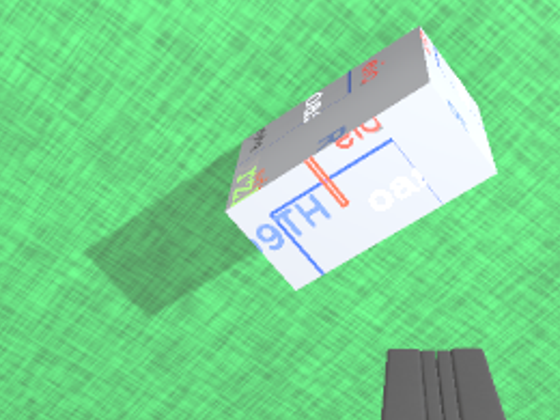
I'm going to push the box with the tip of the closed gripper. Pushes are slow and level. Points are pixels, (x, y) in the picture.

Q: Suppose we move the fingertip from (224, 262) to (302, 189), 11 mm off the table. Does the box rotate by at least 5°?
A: No.
